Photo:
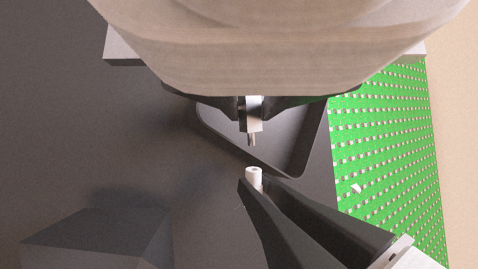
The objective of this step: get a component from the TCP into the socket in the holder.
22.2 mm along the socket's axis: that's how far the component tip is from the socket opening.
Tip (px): (251, 145)
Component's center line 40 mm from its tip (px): (249, 104)
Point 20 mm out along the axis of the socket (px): (253, 149)
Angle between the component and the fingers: 70 degrees
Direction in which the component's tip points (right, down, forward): [0.06, 0.99, 0.16]
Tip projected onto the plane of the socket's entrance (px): (251, 166)
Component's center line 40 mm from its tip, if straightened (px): (252, 104)
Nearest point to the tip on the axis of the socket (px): (253, 146)

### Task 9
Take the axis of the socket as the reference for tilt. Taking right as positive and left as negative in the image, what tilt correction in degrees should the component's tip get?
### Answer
-3°

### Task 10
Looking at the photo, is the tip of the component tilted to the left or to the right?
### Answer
To the right.

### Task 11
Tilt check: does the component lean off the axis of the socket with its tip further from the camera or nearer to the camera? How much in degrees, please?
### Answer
Further, 1 degree

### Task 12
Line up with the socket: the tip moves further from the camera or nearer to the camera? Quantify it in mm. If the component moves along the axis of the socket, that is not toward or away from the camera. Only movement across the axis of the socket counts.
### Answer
Hard to tell from this view: somewhere between 14.0 mm nearer and 2.0 mm nearer. A closer look or another angle would help.
